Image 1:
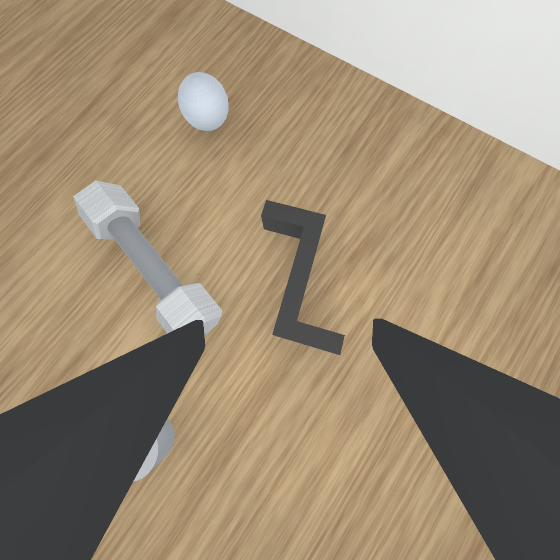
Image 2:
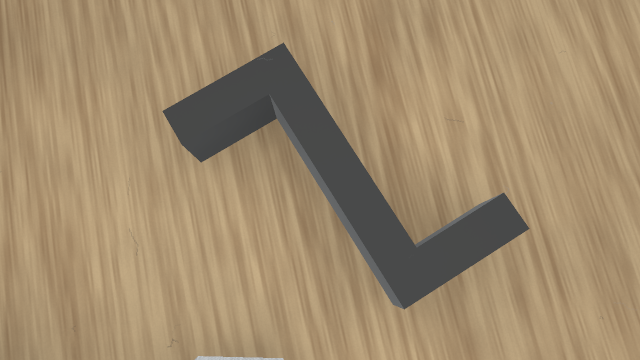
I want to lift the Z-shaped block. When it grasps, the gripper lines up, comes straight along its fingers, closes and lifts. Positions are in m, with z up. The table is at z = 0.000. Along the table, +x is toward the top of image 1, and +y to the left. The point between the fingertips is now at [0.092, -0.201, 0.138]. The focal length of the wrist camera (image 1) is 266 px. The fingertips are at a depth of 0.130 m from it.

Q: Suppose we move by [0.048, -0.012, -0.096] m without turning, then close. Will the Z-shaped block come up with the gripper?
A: No.

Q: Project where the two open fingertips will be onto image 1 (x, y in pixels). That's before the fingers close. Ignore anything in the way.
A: [254, 281] and [348, 280]

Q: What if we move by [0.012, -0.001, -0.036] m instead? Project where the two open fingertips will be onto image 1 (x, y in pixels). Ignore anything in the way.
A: [224, 316] and [355, 315]

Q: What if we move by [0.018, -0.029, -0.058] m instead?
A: [270, 310] and [385, 309]

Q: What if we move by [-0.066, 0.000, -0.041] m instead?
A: [218, 451] and [359, 451]

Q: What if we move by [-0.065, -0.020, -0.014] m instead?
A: [246, 470] and [416, 471]
